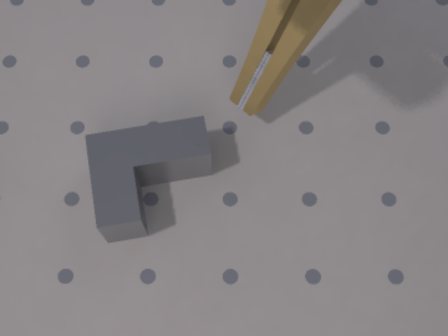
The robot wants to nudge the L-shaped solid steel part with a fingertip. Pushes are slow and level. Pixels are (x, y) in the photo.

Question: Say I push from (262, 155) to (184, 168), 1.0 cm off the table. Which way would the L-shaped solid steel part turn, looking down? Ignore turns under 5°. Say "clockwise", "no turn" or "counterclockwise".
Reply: no turn
